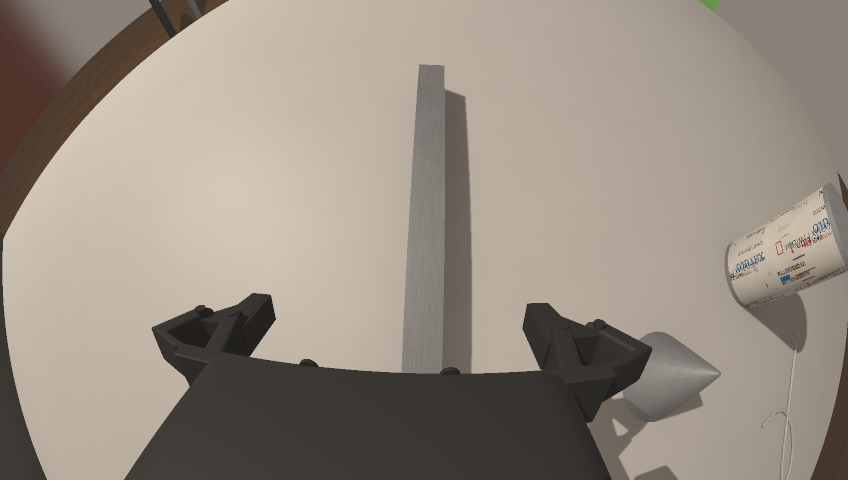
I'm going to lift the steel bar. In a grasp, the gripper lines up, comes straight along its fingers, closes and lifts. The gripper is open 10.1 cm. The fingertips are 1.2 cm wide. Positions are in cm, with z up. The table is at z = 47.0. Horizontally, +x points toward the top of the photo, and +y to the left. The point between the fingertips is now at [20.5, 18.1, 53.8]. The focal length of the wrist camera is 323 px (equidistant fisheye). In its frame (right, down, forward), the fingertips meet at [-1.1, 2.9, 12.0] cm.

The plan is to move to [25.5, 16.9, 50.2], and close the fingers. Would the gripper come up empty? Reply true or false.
true

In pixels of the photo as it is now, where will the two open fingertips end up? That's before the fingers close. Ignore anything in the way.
[333, 229] and [517, 234]

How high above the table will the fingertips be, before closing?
3.2 cm

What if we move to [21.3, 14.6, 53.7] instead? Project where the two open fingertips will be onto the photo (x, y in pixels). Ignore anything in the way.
[355, 291] and [594, 293]

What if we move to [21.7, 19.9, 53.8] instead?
[240, 278] and [478, 288]

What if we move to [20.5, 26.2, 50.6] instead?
[180, 305] and [336, 324]

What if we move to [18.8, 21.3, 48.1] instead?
[264, 347] and [435, 360]

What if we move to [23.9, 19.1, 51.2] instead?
[285, 250] and [482, 256]

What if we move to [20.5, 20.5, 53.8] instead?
[225, 303] and [462, 318]

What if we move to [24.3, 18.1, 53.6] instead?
[287, 225] and [514, 230]
